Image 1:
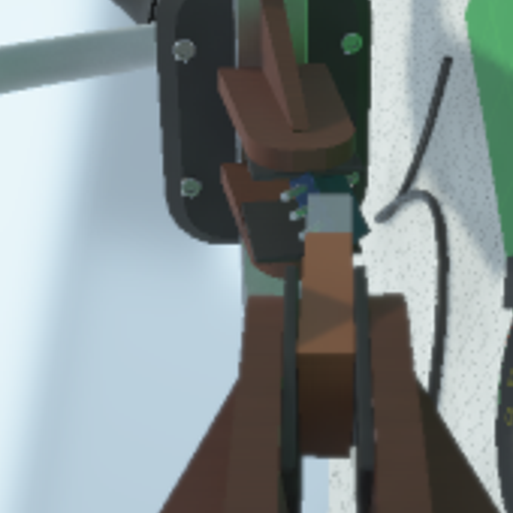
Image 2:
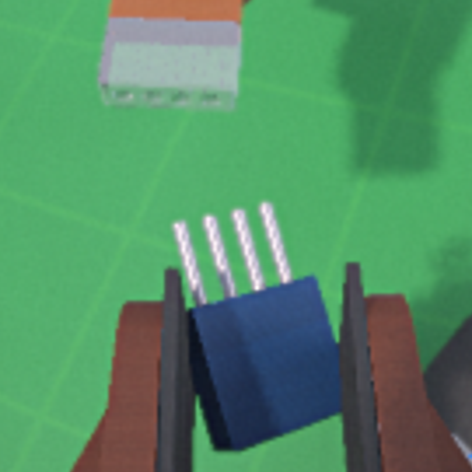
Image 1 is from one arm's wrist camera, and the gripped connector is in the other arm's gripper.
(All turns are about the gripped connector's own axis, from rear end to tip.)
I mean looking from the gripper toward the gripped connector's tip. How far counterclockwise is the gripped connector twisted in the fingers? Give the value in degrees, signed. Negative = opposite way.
-31.8

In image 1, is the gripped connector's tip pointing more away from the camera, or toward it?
Toward

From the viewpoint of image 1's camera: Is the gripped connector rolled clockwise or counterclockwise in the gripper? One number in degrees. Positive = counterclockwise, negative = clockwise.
31.8
